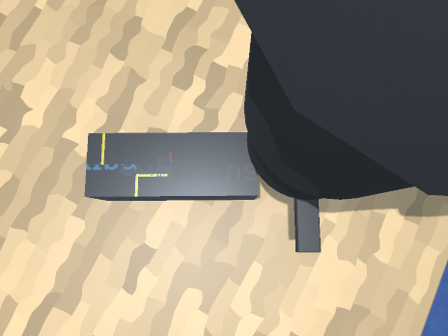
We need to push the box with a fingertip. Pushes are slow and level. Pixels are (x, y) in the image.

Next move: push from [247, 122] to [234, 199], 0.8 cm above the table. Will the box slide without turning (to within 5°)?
No

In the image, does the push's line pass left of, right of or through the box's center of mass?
Right of it
